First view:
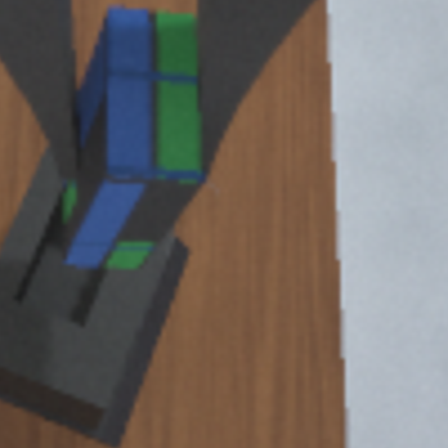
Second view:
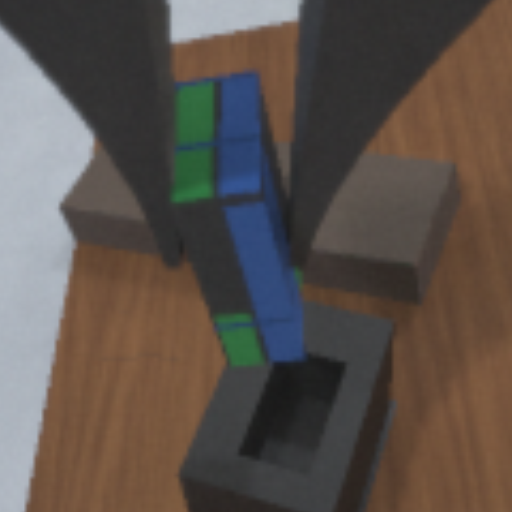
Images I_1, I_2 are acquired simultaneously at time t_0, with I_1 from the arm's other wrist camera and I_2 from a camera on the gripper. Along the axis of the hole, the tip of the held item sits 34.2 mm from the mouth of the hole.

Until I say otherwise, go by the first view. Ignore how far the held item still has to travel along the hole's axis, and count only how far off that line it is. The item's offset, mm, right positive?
3 mm
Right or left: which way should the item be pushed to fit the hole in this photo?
It should be pushed to the left.
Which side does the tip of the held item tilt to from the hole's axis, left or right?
left
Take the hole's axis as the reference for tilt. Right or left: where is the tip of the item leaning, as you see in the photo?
left
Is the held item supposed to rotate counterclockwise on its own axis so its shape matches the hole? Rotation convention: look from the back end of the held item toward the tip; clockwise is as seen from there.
no
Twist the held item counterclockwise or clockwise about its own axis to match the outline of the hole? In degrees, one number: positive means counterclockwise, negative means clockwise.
-21
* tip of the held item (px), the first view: [102, 196]
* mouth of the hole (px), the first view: [74, 252]
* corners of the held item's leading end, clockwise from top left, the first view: [66, 126], [140, 132], [140, 268], [63, 264]
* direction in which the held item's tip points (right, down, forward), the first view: [-0.20, 0.39, 0.90]
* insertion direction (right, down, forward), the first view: [-0.09, 0.38, 0.92]
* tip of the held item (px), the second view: [264, 303]
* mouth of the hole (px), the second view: [294, 407]
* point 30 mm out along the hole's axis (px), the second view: [286, 316]
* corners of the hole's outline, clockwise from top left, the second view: [280, 345], [347, 363], [309, 475], [237, 454]
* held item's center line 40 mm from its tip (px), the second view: [216, 138]
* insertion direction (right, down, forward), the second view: [0.09, 0.66, 0.74]
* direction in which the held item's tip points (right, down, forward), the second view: [0.20, 0.65, 0.74]
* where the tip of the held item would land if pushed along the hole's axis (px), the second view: [276, 408]
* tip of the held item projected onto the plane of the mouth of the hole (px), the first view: [91, 252]
